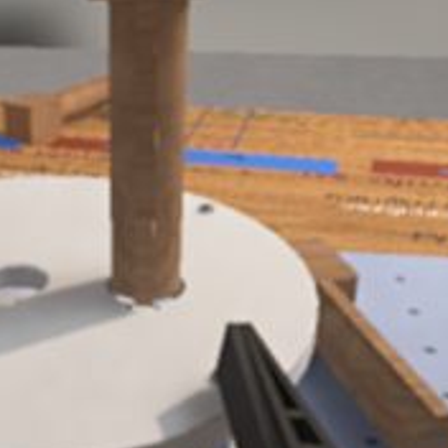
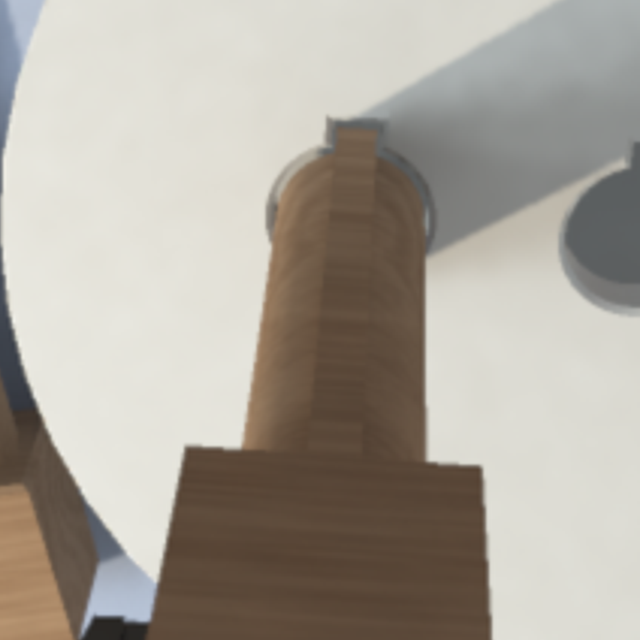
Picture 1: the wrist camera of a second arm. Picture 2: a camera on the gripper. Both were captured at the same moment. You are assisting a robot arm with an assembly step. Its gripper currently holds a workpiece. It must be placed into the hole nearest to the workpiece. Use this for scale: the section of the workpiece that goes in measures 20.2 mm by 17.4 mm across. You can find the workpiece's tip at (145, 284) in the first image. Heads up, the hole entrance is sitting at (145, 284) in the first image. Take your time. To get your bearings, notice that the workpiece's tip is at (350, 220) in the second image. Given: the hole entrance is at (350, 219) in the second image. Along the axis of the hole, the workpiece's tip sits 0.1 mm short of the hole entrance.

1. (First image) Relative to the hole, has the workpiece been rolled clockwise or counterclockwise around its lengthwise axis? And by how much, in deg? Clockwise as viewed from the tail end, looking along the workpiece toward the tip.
0 degrees
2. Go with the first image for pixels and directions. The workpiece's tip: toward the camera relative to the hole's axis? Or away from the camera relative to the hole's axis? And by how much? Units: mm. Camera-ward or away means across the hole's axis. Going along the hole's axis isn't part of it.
0.0 mm
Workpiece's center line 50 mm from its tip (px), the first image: (147, 88)
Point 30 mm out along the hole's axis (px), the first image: (146, 172)
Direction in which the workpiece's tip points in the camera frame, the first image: [0.05, 0.92, 0.40]
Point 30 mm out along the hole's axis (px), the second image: (342, 341)
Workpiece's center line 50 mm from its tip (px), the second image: (335, 442)
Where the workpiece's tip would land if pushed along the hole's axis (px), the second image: (350, 219)
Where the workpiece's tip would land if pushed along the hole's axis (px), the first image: (145, 284)
